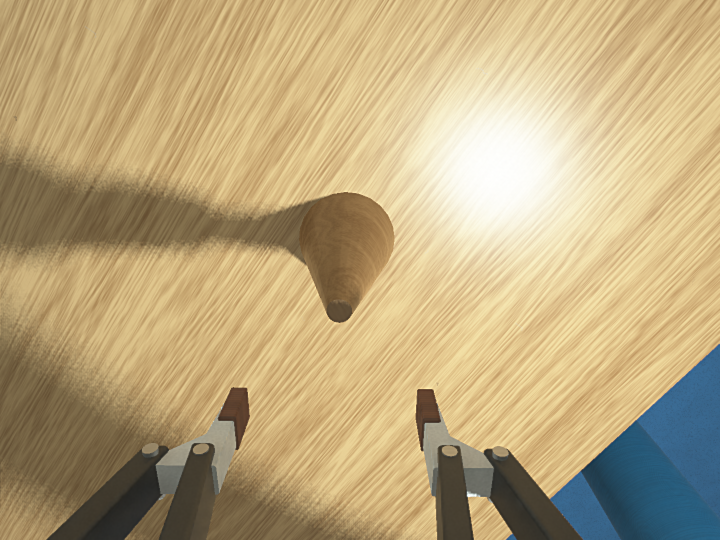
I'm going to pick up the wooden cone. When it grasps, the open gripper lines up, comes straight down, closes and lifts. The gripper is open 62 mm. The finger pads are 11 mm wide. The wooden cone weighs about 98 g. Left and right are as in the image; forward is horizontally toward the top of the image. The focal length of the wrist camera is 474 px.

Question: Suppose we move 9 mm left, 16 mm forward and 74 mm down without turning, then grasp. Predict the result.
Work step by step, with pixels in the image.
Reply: Open fingertips: (261, 286) and (384, 287)
Their height above the table: 96 mm
Way in: clear.
The fingers overlap it by 22 mm from their tips.
Width at the pads: 22 mm
Once gripped, the pads press on it about 15° from head-on.
Weight: about 98 g
Center of mass: (345, 255), 3 mm horizontally from the middle of where it's gripped
The pads can hold that.
Answer: It's held firmly, and lifts cleanly.
